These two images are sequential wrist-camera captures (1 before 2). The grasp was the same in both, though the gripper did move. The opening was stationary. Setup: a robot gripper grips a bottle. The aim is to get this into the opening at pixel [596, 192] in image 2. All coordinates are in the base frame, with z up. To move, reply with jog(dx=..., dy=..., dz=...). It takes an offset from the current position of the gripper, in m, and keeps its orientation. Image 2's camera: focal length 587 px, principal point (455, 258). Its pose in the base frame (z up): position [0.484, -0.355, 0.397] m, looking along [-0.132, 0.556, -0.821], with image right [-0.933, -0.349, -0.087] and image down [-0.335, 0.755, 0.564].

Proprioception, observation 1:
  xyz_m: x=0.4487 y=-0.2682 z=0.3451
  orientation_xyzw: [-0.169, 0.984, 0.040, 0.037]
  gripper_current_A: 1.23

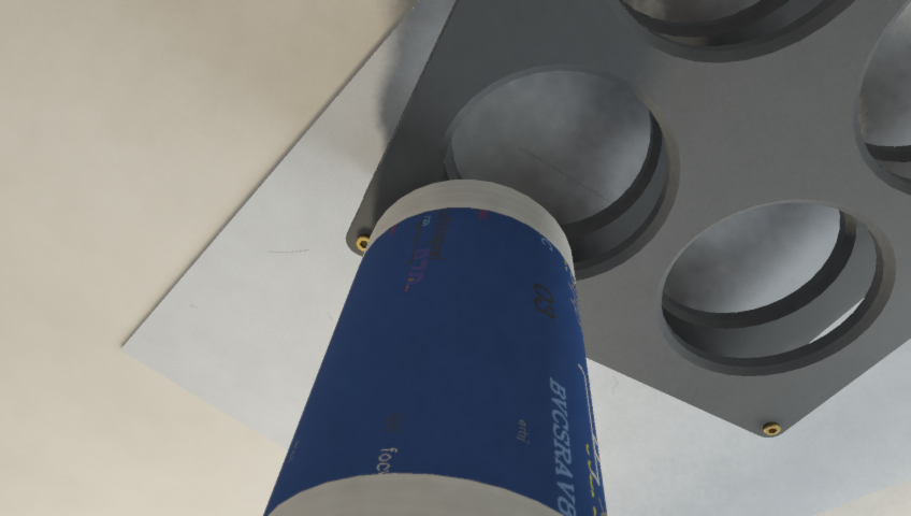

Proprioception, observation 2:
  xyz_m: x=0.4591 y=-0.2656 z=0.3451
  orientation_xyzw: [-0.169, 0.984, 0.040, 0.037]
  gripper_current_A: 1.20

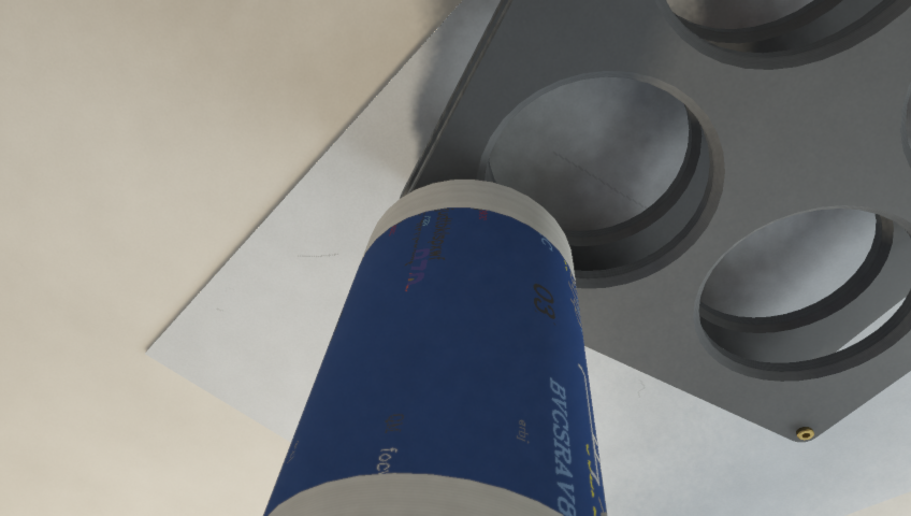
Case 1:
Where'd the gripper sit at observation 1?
x=0.4487 y=-0.2682 z=0.3451
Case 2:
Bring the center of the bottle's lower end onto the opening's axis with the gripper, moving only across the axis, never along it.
jog(dx=-0.0213, dy=-0.0323, dz=0.0000)
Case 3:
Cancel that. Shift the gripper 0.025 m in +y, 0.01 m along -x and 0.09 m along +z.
jog(dx=-0.0100, dy=0.0250, dz=0.0900)
